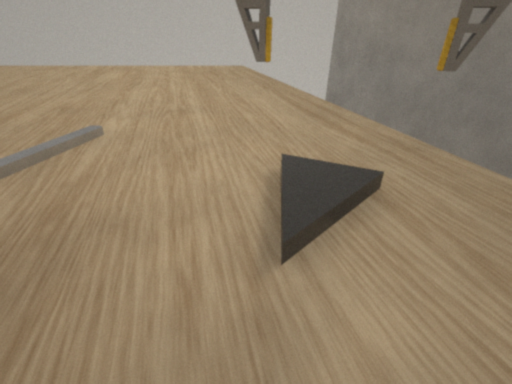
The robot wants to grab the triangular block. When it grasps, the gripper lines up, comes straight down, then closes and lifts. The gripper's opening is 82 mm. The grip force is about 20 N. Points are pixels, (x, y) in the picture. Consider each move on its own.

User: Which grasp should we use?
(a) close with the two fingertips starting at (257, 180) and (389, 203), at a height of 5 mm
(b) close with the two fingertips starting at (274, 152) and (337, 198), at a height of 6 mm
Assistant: (a)
